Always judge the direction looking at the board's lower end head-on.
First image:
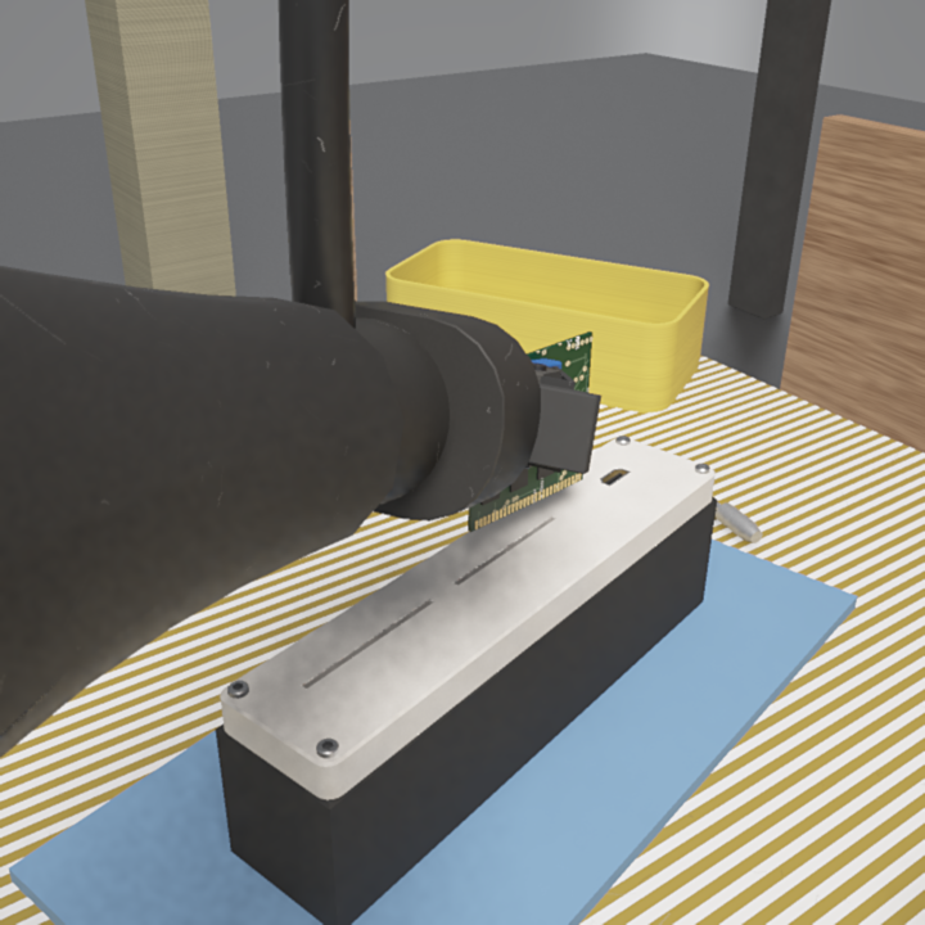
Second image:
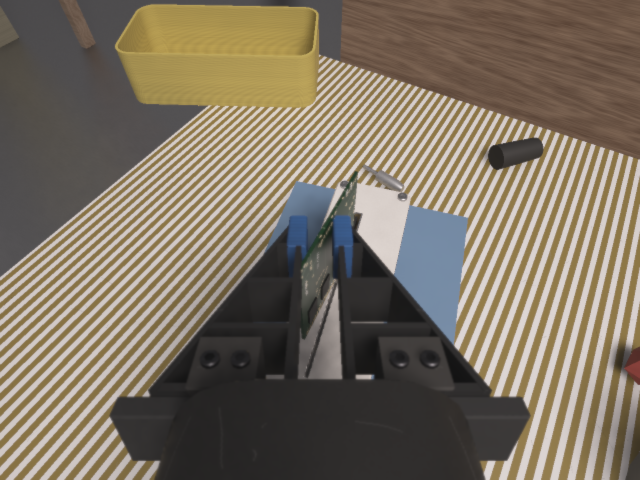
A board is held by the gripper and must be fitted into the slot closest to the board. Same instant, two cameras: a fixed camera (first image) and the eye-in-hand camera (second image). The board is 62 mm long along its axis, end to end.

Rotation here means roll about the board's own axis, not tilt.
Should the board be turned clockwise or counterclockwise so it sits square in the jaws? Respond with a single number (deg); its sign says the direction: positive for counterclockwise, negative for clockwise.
-25.1
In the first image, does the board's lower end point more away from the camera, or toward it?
Away
